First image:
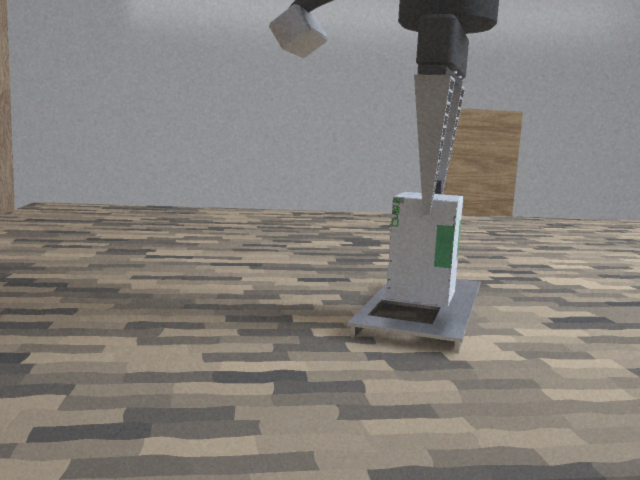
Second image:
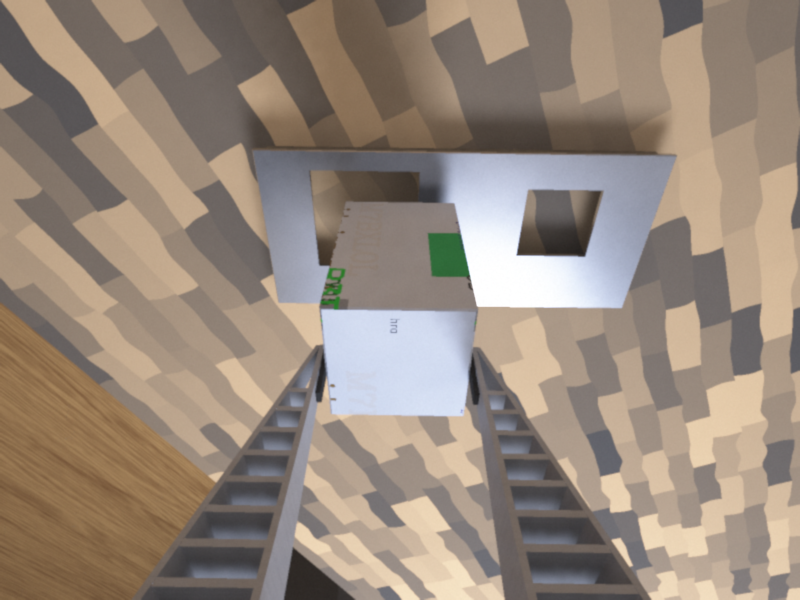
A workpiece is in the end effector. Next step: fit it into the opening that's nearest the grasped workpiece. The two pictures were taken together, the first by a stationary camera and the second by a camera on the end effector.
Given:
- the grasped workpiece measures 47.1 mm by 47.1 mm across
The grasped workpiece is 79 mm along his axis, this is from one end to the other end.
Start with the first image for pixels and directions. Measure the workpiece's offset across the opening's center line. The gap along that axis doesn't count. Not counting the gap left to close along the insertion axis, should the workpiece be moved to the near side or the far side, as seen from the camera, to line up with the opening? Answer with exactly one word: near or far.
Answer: near
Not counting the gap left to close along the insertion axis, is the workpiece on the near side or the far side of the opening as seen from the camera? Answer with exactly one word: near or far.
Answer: far
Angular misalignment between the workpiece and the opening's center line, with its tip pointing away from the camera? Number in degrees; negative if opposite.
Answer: 0
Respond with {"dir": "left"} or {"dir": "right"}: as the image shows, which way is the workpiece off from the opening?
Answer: {"dir": "right"}
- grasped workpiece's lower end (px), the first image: (421, 295)
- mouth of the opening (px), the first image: (405, 311)
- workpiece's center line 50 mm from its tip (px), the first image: (426, 233)
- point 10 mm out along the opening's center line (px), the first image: (406, 298)
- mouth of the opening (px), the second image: (366, 221)
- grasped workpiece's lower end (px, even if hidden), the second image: (399, 249)
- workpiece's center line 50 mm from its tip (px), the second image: (398, 314)
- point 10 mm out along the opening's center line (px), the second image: (364, 231)
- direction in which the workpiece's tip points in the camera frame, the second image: [0.01, -0.58, 0.82]
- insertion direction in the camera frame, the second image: [0.01, -0.58, 0.82]
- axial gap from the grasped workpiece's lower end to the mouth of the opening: 9.8 mm
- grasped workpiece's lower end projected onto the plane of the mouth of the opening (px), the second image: (399, 239)
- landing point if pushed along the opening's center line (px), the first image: (420, 307)
